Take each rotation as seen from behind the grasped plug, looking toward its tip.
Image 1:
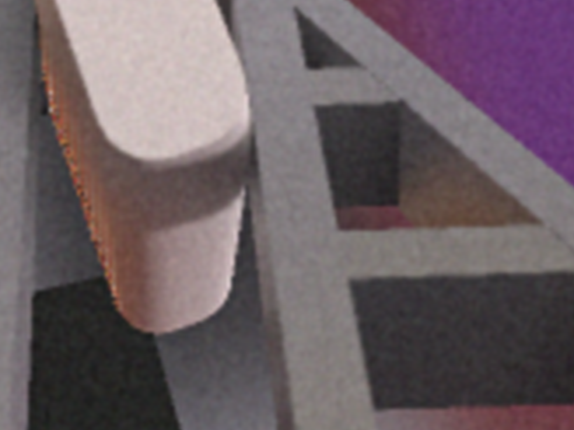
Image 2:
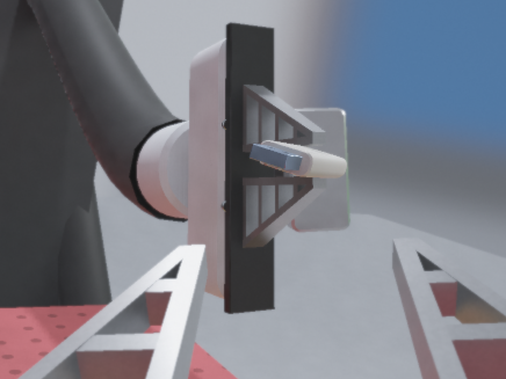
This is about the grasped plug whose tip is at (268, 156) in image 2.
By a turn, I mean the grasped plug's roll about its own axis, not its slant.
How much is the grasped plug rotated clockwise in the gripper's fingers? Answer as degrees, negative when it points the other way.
-17.8
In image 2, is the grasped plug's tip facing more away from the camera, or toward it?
Toward
